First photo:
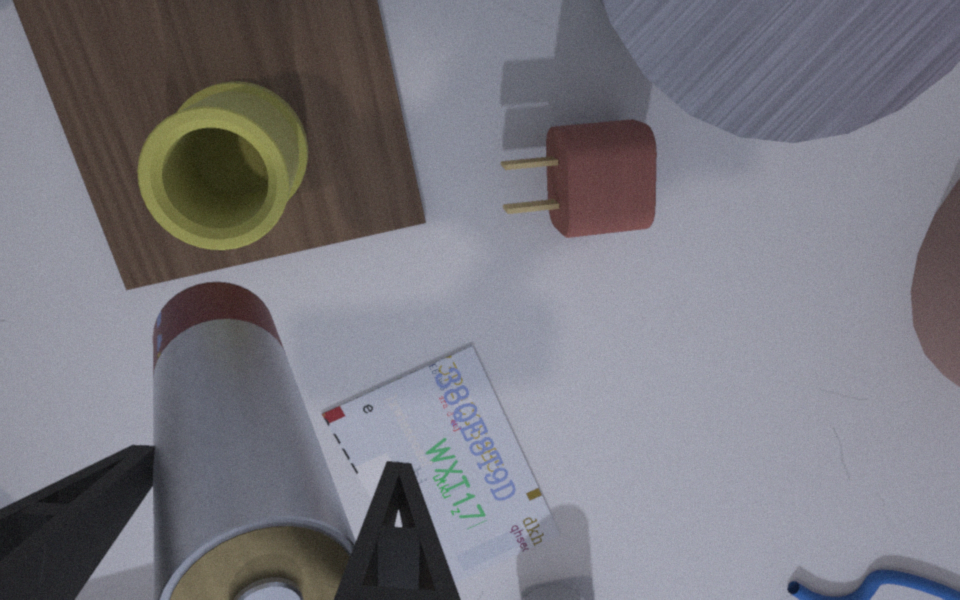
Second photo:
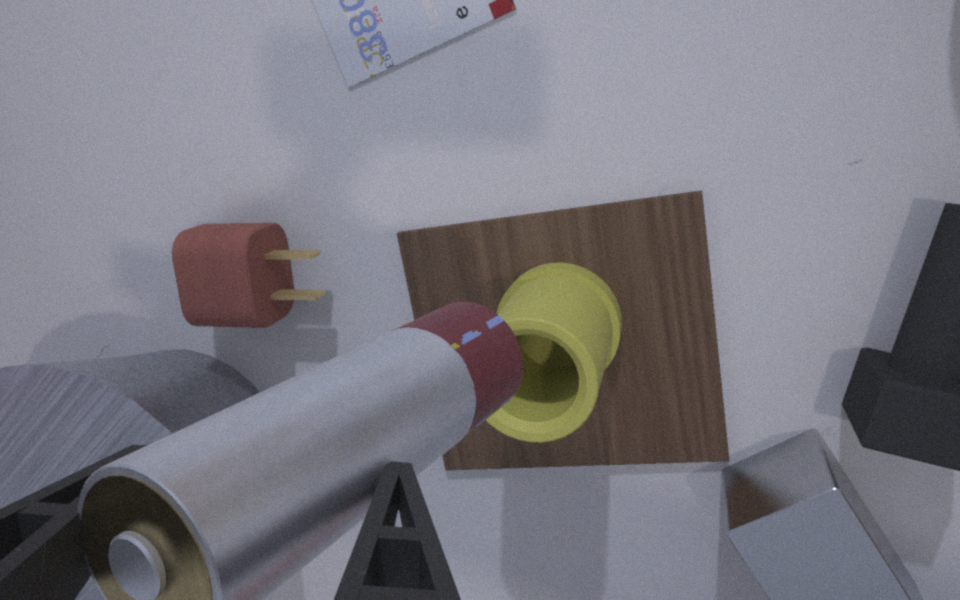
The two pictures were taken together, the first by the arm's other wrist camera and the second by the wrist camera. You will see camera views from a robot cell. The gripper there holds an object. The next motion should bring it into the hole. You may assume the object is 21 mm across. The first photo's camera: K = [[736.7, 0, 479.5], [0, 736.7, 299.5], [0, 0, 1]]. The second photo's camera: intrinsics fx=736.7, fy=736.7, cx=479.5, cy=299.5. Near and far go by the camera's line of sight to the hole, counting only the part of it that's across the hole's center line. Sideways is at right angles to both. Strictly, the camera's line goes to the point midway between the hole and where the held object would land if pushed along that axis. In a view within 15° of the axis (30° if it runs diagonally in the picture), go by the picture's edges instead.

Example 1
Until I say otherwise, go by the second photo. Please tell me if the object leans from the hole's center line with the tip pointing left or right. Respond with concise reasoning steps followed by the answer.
Tip at x=471, y=357
50 mm back along its center line: x=280, y=476
If it were straight, that would be at x=360, y=506
The difference has a component of 86.1 px left
At about 8.17 px/mm, that's 86.1 / 8.17 = 10.5 mm
Its back end leans asin(10.5 / 50) = 12° that way, so its tip points right
Answer: Right

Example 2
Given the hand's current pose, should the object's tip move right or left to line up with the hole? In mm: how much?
Right, 13.0 mm

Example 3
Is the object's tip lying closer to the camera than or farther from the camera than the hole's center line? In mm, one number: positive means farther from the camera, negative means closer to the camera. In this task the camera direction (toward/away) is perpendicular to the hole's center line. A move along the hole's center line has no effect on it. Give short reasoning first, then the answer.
The second photo: tip at x=471, y=357, hole at x=530, y=382
The first photo: tip at x=215, y=334, hole at x=214, y=181
Let g be the gap along the axis, d the offset away from the second photo's camera, and s the offset to the right in the second photo
s ≈ -13.0 mm
In the second photo it looks 0.7 mm out along the axis: 0.43 g + 0.9 d + 0.08 s = 0.7
In the first photo it looks 22.0 mm out along the axis: 0.26 g - 0.93 d + 0.26 s = 22.0
Solving: g = 38.6 mm, d = -16.5 mm
Answer: -16.5
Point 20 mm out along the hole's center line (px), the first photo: x=197, y=201
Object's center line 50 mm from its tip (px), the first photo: x=244, y=492
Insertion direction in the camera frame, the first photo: [-0.17, -0.35, 0.92]
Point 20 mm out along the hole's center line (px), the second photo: x=512, y=418
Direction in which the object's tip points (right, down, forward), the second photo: [0.46, -0.23, 0.86]
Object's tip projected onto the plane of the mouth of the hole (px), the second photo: x=516, y=297
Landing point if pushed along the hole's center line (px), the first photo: x=243, y=269
